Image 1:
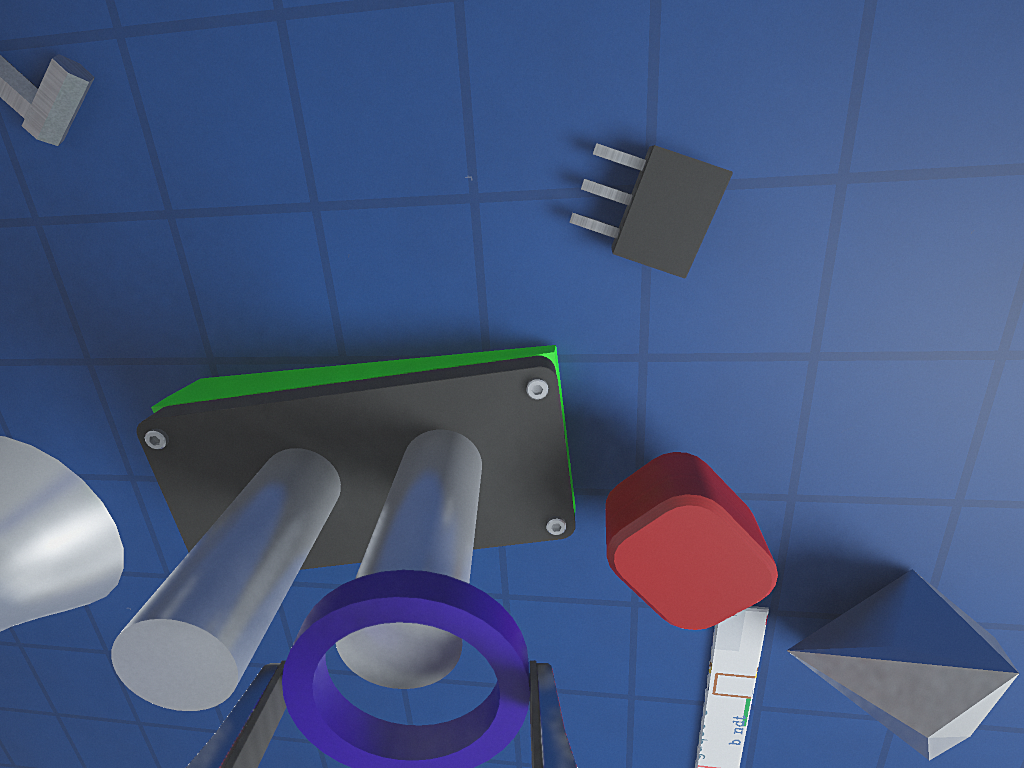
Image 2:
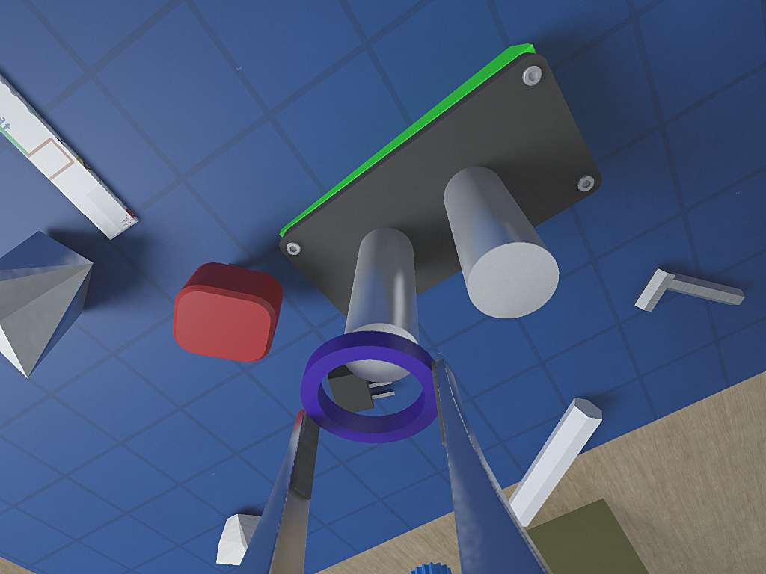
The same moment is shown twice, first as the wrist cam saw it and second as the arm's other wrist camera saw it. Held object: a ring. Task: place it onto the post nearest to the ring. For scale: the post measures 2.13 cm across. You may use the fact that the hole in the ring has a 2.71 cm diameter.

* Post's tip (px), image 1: (398,642)
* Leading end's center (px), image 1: (413,662)
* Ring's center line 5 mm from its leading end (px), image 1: (407,691)
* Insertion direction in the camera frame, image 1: [0.00, -0.36, 0.93]
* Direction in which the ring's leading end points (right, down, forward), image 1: [0.00, -0.35, 0.94]
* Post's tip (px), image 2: (380,354)
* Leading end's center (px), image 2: (372,382)
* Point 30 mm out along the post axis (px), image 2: (375,451)
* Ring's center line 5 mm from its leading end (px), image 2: (371,397)
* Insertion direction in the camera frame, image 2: [0.03, -0.54, 0.84]
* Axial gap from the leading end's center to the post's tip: 0.0063 m
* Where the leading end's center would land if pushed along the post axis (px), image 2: (373,365)
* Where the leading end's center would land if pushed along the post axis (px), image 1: (419,630)
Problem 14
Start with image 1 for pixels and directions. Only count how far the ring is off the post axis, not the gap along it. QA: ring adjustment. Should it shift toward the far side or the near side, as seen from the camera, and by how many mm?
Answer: Far side, 3.5 mm
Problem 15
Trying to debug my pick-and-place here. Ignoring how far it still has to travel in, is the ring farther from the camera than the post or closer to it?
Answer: Closer
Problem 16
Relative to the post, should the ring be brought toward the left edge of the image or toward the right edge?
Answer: It should be brought toward the left edge.
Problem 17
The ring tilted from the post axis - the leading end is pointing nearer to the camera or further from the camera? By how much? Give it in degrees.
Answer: 1° further
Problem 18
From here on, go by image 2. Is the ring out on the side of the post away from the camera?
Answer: Yes
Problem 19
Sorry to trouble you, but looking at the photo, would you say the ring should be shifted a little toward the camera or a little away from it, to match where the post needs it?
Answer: toward
